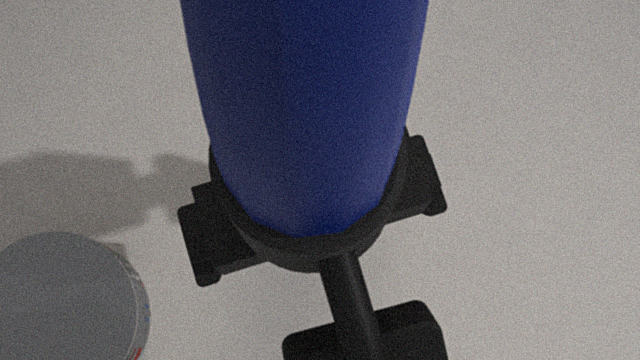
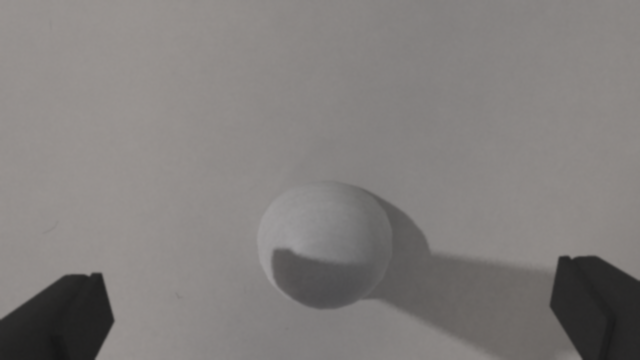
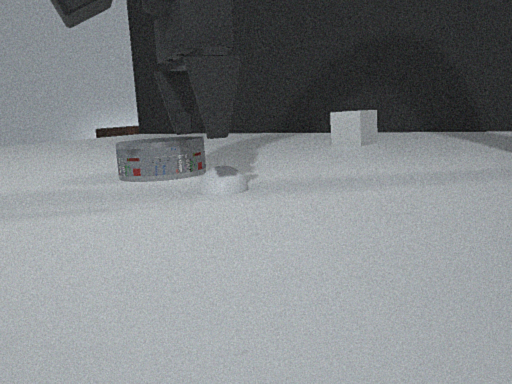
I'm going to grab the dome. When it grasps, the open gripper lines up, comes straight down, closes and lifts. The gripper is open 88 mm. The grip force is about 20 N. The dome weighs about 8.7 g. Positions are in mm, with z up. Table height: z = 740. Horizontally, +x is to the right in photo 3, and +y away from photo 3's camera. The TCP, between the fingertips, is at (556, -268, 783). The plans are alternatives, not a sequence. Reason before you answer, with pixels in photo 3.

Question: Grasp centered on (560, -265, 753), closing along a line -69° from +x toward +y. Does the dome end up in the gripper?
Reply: Open fingertips: (193, 169) and (226, 181)
Their height above the table: 13 mm
Way in: clear.
The fingers overlap it by 6 mm from their tips.
They meet a corner or a slope.
That's too steep for friction to hold.
Answer: No

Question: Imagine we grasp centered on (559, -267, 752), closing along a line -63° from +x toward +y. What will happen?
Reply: Open fingertips: (186, 172) and (231, 183)
Their height above the table: 12 mm
Way in: clear.
The fingers overlap it by 7 mm from their tips.
They meet a corner or a slope.
That's too steep for friction to hold.
Answer: It slips out of the fingers as they lift.
